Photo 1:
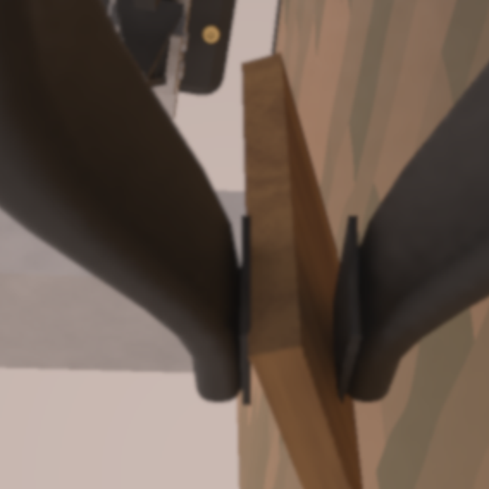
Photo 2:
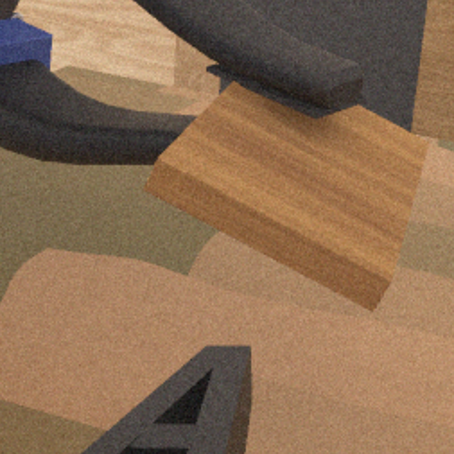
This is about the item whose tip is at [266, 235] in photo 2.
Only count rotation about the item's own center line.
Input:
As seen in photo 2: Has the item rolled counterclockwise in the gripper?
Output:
no
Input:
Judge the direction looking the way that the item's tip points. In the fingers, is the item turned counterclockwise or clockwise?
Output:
counterclockwise
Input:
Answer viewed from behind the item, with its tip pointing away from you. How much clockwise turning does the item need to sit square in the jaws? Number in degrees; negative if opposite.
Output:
16.0
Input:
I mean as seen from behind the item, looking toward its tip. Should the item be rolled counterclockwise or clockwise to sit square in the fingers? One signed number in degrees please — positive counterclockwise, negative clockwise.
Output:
-16.0
